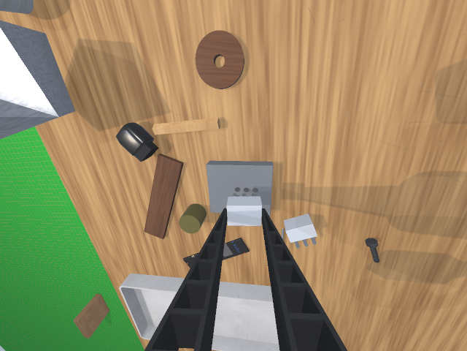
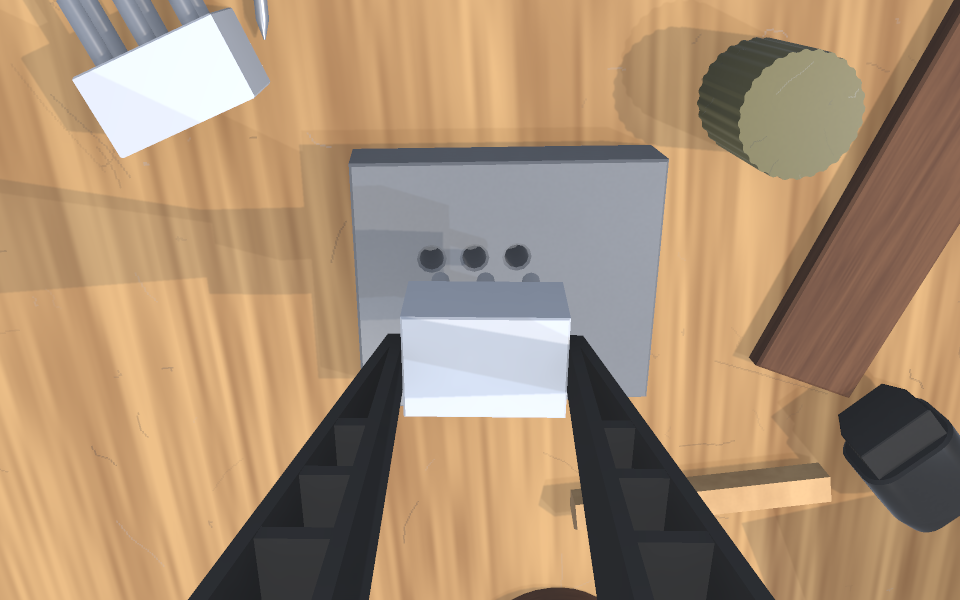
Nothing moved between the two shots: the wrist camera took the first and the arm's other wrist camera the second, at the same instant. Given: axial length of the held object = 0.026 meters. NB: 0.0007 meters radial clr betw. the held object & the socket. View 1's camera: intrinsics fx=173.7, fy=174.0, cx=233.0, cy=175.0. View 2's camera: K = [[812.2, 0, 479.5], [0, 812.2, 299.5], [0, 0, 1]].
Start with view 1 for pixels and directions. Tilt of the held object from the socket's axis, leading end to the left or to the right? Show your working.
Leading end at [244, 199]
20 mm back along its center line: [244, 212]
If it were straight, that would be at [241, 212]
The difference has a component of 2.4 px to the right
At about 1.34 px/mm, that's 2.4 / 1.34 = 1.8 mm
Its rear end leans asin(1.8 / 20) = 5° that way, so its leading end points to the left
So: left
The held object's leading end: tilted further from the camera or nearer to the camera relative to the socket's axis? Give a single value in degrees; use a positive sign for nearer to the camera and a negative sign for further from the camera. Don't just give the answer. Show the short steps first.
If it were straight, the held object would be seen about 30° from end-on
It's seen about 29° from end-on
Its rear end leans 30 - 29 = 1° nearer to the camera, so its leading end points further from the camera
So: -1
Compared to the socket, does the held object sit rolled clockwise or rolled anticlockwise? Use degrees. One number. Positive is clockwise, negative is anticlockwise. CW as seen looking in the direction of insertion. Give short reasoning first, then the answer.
Across its leading end, its midline runs from [233, 199] to [254, 199]
Matched to the socket, that would run from [233, 199] to [254, 199]
So it's rolled about 0°
So: 0
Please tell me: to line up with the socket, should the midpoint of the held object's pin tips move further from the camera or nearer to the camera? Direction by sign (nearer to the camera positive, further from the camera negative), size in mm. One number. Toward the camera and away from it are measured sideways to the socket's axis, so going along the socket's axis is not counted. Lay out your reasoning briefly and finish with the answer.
View 1: leading end at [244, 199], socket at [246, 194]
View 2: leading end at [485, 301], socket at [474, 277]
Let g be the gap along the axis, d the offset away from view 1's camera, and s the offset to the right in view 1
s ≈ -1.3 mm
In view 1 it looks 4.3 mm out along the axis: 0.47 g + 0.88 d + 0.01 s = 4.3
In view 2 it looks 4.5 mm out along the axis: 0.37 g - 0.87 d - 0.32 s = 4.5
Solving: g = 10.0 mm, d = -0.4 mm
So: -0.4
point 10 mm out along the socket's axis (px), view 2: [478, 298]
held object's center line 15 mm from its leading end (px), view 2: [485, 338]
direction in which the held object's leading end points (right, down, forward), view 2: [0.01, -0.40, 0.92]
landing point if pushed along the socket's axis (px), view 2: [480, 280]
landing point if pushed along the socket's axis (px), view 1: [245, 193]
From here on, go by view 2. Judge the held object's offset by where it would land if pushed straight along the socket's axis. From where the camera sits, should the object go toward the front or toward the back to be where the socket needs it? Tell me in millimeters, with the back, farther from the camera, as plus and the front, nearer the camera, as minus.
-0.9 mm
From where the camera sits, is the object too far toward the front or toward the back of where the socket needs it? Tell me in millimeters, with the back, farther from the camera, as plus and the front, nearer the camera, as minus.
+0.9 mm
